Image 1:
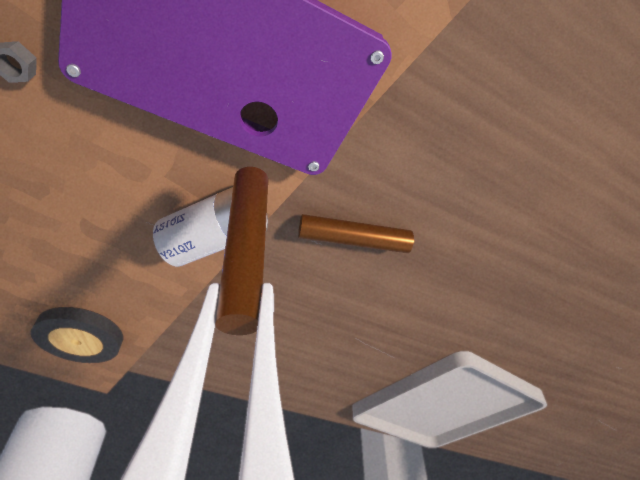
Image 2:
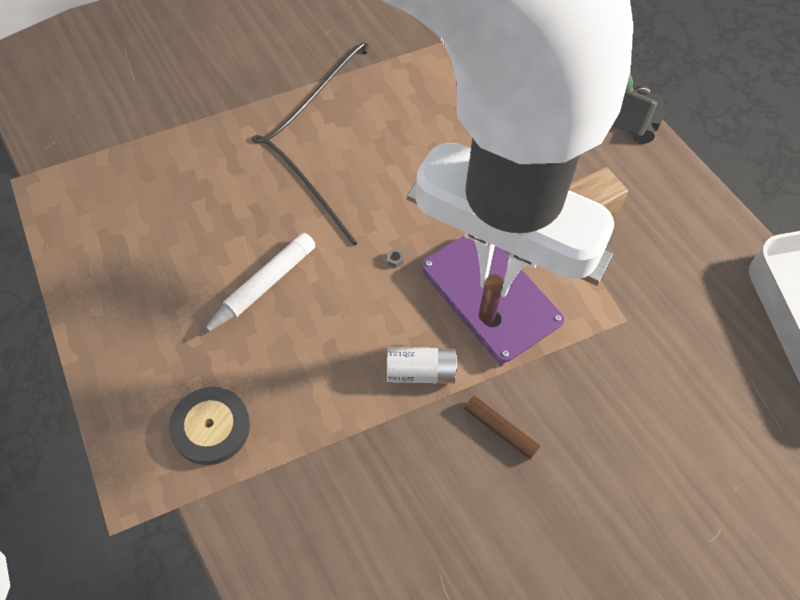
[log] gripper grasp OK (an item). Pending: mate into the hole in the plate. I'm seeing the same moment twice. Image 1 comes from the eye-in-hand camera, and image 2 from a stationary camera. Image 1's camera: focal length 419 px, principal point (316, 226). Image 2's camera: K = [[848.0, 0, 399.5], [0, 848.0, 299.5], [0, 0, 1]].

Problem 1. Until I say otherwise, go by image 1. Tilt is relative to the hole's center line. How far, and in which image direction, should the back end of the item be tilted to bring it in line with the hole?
4° to the left
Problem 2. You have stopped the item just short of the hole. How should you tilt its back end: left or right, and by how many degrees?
Left, 4°
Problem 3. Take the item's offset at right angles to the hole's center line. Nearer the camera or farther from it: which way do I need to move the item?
Nearer the camera.
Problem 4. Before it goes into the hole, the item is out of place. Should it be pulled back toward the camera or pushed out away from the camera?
Pulled back
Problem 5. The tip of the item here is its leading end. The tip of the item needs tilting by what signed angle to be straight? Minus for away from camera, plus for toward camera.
-6°
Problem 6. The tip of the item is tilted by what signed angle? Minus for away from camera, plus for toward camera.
+6°
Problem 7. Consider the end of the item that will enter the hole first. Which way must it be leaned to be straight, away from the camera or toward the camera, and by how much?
Away from the camera, 6°
